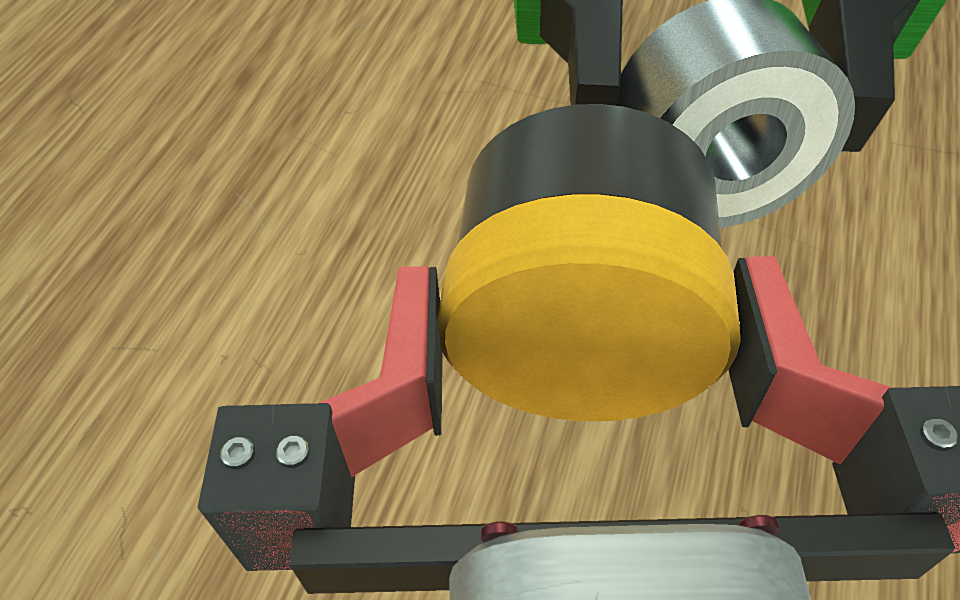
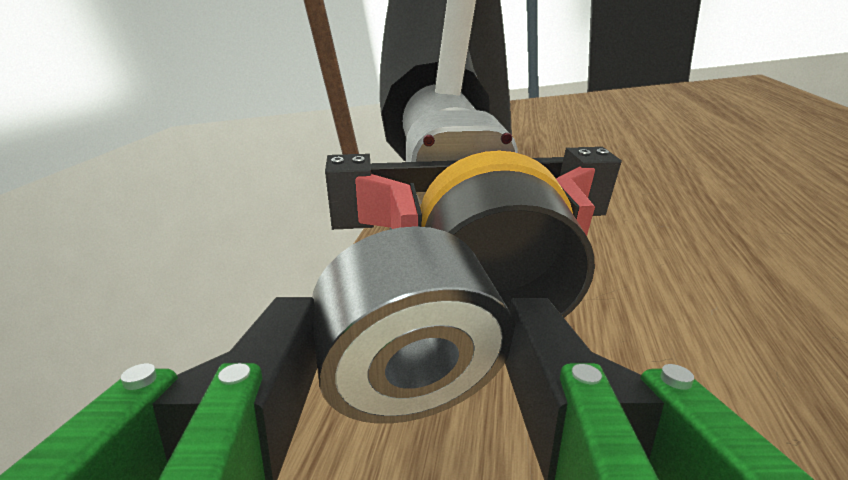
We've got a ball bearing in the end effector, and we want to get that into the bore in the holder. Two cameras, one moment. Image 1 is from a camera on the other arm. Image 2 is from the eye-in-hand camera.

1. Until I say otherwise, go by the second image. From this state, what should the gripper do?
Tilt the ball bearing's back end 15° to the left and 7° toward the viewer, pivoting on its leading end. Move the ball bearing 30.7 mm to the right and 9.6 mm away from the viewer. Then push it straight in.

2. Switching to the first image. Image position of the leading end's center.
(746, 148)

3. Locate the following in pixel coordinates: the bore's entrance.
(588, 202)

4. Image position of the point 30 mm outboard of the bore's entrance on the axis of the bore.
(591, 106)

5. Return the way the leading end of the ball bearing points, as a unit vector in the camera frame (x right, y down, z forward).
[0.16, 0.74, -0.65]

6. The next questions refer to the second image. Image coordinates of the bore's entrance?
(508, 279)

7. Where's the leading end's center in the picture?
(400, 298)

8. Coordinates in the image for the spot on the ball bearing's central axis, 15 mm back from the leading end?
(415, 342)

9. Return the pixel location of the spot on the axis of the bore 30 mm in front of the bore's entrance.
(532, 358)

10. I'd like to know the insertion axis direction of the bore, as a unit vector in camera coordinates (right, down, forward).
[-0.02, -0.54, 0.84]

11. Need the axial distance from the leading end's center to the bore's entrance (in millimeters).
13.7

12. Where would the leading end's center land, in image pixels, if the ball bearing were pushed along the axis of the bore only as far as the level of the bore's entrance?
(401, 267)

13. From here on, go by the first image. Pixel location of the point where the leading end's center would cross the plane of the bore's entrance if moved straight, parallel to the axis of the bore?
(752, 195)

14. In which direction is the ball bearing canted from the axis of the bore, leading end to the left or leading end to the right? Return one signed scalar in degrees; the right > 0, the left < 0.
16

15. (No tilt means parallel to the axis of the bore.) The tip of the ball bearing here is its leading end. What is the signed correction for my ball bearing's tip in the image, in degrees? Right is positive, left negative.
-16°
